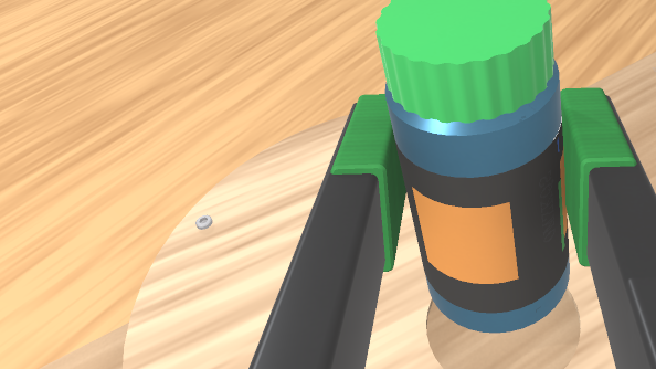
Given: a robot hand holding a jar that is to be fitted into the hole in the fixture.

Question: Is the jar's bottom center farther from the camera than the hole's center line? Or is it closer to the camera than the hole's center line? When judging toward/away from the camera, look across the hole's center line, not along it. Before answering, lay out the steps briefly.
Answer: Bottom at (498, 274), hole at (502, 319)
Gap along the axis ≈ 24.9 mm
Pushed straight in, it lands at (500, 338)
Its miss has a component of 18.9 px closer to the camera
Scale that way ≈ 3.58 px/mm
Offset = 18.9 / 3.58 = 5.3 mm
=> closer
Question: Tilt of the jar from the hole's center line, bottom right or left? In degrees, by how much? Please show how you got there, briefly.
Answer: Bottom at (498, 274)
50 mm back along its center line: (474, 103)
If it were straight, that would be at (493, 106)
The difference has a component of 18.6 px left
At about 5.23 px/mm, that's 18.6 / 5.23 = 3.6 mm
Its upper end leans asin(3.6 / 50) = 4° that way, so its bottom points right
=> 4° right
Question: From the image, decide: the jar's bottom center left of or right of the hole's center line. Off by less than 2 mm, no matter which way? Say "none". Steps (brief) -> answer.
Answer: Bottom at (498, 274), hole at (502, 319)
Gap along the axis ≈ 24.9 mm
Pushed straight in, it lands at (500, 338)
Its miss has a component of 3.0 px left
Scale that way ≈ 3.95 px/mm
Offset = 3.0 / 3.95 = 0.8 mm
=> none
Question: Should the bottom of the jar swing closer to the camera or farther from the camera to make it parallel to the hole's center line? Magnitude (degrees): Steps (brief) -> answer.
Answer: If it were straight, the jar would be seen about 37° from end-on
It's seen about 39° from end-on
Its upper end leans 39 - 37 = 2° farther from the camera, so its bottom points closer to the camera
=> 2° farther
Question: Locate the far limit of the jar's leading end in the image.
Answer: (497, 226)
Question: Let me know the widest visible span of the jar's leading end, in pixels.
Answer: 124
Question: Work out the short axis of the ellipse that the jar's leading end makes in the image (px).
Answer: 103
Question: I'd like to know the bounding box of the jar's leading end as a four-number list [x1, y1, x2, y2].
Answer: [437, 226, 560, 329]
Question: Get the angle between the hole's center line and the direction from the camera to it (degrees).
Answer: 34
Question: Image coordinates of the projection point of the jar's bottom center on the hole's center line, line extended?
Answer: (501, 255)
